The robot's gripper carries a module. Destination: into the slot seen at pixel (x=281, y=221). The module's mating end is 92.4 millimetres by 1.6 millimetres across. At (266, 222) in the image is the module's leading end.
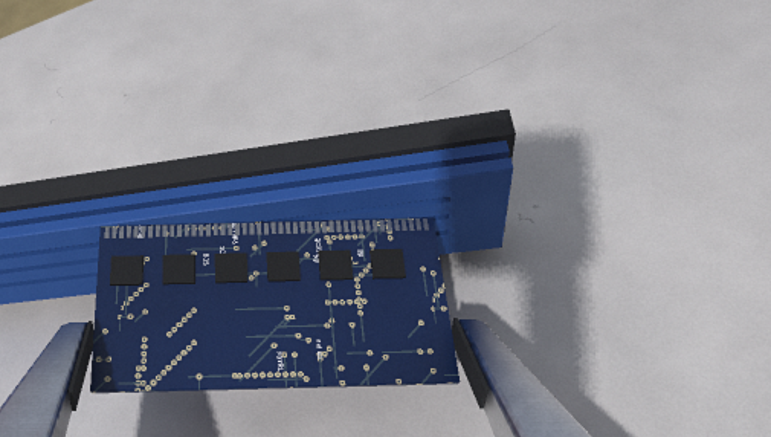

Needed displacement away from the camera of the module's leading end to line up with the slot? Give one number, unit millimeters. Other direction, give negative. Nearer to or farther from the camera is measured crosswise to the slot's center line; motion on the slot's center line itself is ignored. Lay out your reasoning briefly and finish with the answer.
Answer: Leading end at (266, 222), slot at (281, 221)
Gap along the axis ≈ 4.0 mm
Pushed straight in, it lands at (266, 211)
Its miss has a component of 10.2 px closer to the camera
Scale that way ≈ 2.1 px/mm
Offset = 10.2 / 2.1 = 4.9 mm
So: 4.9
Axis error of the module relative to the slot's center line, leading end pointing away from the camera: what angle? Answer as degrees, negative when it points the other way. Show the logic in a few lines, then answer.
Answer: Leading end at (266, 222)
30 mm back along its center line: (271, 324)
If it were straight, that would be at (268, 317)
The difference has a component of 7.0 px farther from the camera
At about 1.83 px/mm, that's 7.0 / 1.83 = 3.8 mm
Its rear end leans asin(3.8 / 30) = 7° that way, so its leading end points closer to the camera
So: -7
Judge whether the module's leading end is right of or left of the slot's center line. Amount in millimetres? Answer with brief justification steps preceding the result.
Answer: Leading end at (266, 222), slot at (281, 221)
Gap along the axis ≈ 4.0 mm
Pushed straight in, it lands at (266, 211)
Its miss has a component of 14.6 px left
Scale that way ≈ 3.53 px/mm
Offset = 14.6 / 3.53 = 4.1 mm
So: Left, 4.1 mm
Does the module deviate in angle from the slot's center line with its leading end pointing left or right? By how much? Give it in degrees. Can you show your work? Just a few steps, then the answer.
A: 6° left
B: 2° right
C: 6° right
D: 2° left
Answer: Leading end at (266, 222)
30 mm back along its center line: (271, 324)
If it were straight, that would be at (268, 317)
The difference has a component of 3.2 px right
At about 3.88 px/mm, that's 3.2 / 3.88 = 0.8 mm
Its rear end leans asin(0.8 / 30) = 2° that way, so its leading end points left
So: D
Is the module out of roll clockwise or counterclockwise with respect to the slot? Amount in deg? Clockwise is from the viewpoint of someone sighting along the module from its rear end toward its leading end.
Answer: Clockwise, 13°
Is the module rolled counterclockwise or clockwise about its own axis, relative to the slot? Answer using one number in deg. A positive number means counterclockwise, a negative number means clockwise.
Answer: -13
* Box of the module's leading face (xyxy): [108, 217, 424, 228]
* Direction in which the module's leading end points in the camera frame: [-0.02, -0.91, 0.42]
